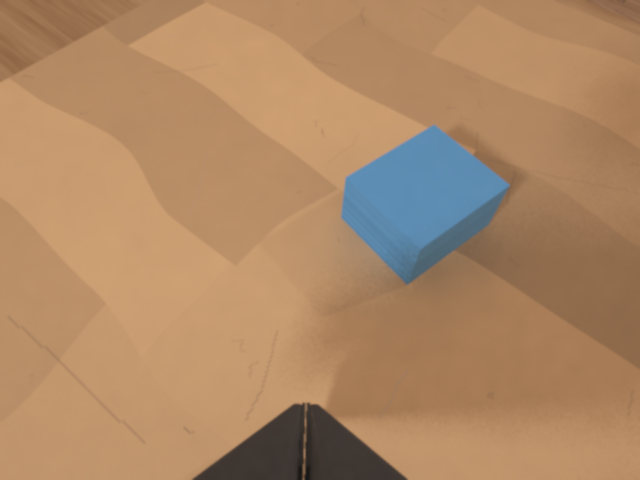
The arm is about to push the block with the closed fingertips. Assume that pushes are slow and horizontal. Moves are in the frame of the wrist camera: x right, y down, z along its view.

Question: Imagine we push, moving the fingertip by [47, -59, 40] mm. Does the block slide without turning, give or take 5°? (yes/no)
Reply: no

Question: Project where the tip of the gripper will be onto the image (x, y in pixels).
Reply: [446, 209]

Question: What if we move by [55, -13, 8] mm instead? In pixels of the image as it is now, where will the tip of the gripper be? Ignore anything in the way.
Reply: [504, 366]

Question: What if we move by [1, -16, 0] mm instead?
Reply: [309, 364]
